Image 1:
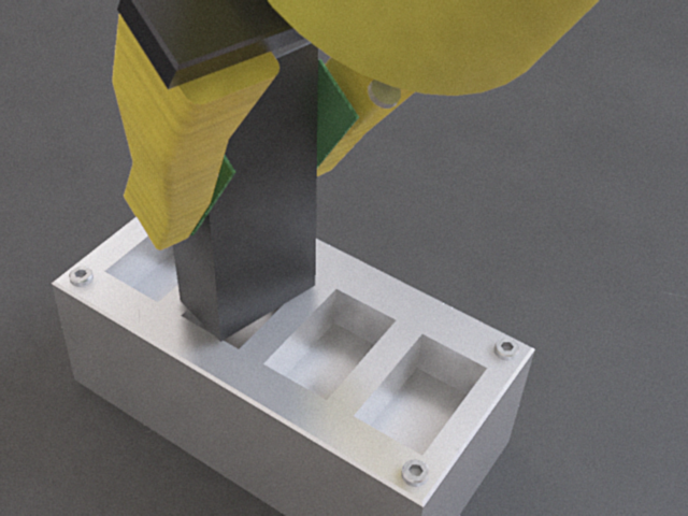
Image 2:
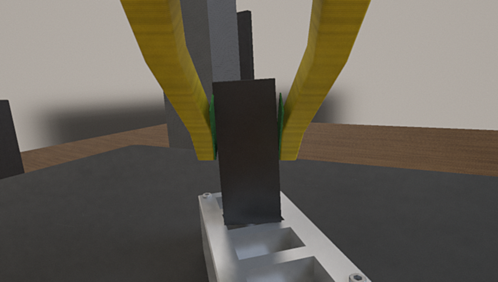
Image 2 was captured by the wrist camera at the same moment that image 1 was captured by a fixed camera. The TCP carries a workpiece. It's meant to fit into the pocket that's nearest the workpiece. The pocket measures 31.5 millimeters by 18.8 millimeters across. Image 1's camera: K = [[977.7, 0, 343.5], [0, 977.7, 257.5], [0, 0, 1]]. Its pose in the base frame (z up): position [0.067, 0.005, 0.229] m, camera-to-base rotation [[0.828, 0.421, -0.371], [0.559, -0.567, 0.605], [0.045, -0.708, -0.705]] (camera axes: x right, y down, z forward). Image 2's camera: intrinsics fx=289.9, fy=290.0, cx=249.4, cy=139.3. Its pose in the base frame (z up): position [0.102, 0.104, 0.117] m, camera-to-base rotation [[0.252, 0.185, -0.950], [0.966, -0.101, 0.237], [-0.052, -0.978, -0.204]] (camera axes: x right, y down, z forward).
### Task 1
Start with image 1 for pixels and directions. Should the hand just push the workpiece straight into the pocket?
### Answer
Not yet. Turn the workpiece 14.9° counterclockwise, as seen from its top. Then guide it straight in.
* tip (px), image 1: (248, 293)
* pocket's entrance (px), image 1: (248, 295)
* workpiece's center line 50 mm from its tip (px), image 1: (239, 141)
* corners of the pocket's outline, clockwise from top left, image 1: (180, 315), (256, 246), (312, 276), (238, 349)
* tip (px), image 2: (252, 216)
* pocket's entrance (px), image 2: (252, 217)
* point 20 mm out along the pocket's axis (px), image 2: (250, 183)
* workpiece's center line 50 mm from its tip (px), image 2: (247, 128)
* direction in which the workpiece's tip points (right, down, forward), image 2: [0.06, 0.98, 0.19]
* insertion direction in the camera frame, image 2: [0.05, 0.98, 0.20]
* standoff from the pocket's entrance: 0.4 mm
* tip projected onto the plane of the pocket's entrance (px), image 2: (252, 217)
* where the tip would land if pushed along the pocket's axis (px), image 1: (248, 294)
